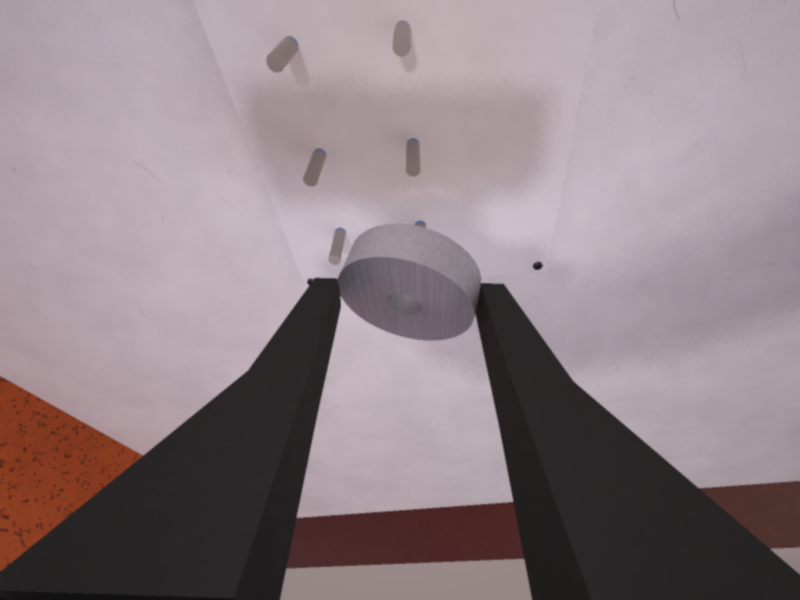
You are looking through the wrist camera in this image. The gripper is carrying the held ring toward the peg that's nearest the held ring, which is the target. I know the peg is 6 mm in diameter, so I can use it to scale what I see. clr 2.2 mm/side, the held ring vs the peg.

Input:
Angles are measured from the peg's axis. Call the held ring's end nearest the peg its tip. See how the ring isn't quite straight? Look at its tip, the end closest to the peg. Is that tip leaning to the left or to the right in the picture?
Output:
Right
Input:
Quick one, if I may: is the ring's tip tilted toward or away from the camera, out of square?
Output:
Toward
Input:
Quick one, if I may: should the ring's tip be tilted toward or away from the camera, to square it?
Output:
Away
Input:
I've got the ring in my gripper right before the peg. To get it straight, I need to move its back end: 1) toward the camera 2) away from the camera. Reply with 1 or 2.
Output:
1
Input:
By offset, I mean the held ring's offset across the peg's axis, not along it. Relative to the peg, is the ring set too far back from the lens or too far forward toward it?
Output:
Too far back from the lens, 3 mm.
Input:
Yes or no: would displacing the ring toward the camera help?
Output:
Yes
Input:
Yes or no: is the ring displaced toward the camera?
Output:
No
